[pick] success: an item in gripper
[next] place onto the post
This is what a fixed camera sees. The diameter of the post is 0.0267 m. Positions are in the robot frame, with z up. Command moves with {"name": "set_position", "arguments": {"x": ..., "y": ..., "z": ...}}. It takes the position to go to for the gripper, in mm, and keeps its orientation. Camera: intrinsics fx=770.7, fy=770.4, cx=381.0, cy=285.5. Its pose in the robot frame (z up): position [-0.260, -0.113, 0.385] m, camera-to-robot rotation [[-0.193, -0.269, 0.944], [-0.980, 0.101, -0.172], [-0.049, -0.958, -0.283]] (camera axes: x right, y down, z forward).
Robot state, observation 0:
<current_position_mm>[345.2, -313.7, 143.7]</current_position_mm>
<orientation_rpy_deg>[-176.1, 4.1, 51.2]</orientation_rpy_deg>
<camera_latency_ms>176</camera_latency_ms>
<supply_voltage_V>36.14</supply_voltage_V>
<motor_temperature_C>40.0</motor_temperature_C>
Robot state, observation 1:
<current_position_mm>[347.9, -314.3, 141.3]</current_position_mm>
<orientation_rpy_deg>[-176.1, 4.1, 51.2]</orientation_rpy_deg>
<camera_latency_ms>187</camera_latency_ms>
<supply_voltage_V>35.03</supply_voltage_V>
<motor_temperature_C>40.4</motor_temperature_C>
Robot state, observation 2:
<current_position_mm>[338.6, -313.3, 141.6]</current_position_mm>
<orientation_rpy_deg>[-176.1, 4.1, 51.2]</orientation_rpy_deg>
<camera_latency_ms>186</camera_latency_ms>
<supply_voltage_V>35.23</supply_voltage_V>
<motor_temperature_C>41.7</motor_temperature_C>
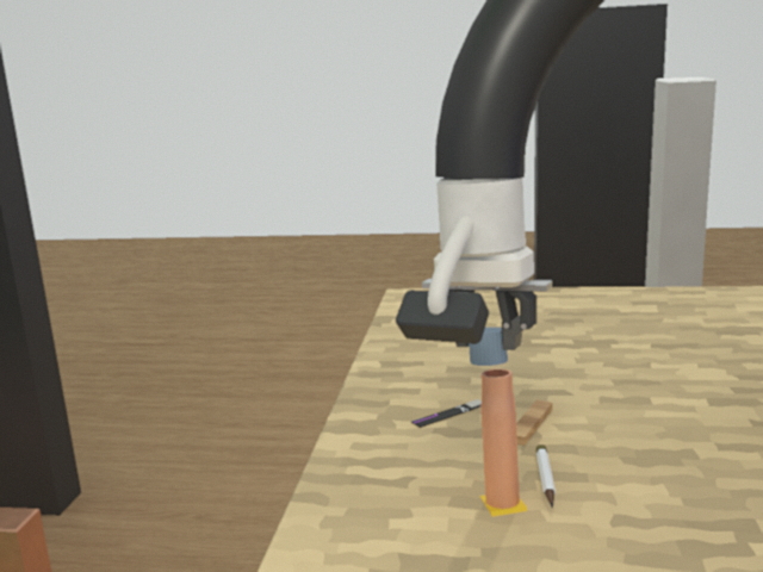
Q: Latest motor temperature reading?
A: 41.7 C
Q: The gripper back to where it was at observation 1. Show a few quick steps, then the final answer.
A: Now at [338.6, -313.3, 141.6]
Move by [9.3, -1.0, -0.3]
x: 338.6 + 9.3 = 347.9
y: -313.3 - 1.0 = -314.3
z: 141.6 - 0.3 = 141.3
Answer: {"name": "set_position", "arguments": {"x": 347.9, "y": -314.3, "z": 141.3}}
